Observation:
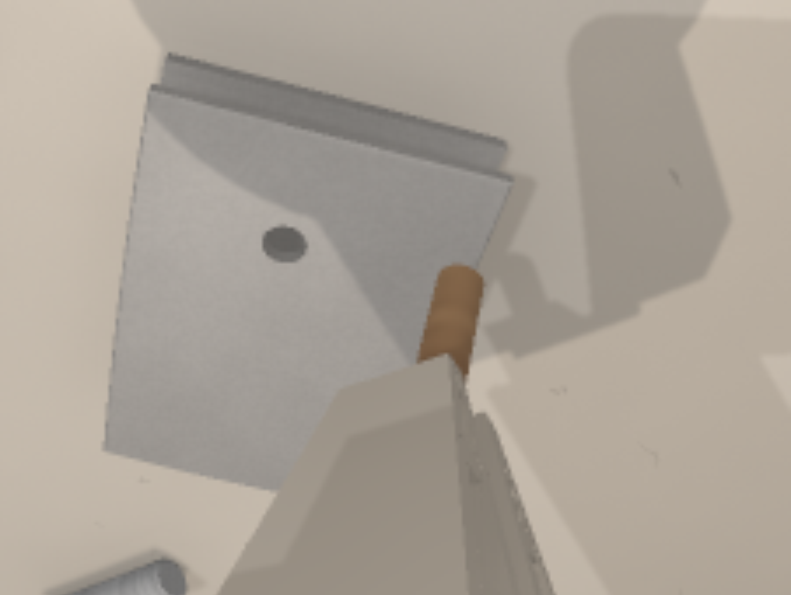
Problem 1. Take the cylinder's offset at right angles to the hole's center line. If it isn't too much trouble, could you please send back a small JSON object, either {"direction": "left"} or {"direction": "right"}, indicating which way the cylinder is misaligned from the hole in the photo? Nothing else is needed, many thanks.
{"direction": "right"}

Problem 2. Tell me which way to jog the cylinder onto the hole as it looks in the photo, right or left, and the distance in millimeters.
Left, 19 millimeters

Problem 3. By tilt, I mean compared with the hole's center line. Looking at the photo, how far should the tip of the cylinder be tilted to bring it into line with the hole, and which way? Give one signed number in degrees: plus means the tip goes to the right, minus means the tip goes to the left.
-11°

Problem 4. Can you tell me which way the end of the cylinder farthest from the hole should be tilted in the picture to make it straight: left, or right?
Right

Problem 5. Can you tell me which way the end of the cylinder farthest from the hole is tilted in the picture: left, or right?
Left

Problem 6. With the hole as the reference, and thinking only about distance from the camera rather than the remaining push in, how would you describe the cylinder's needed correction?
Further from the camera

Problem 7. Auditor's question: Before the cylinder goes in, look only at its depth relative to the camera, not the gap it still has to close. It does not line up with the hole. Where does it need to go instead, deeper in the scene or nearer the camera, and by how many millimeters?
Deeper in the scene, 3 mm
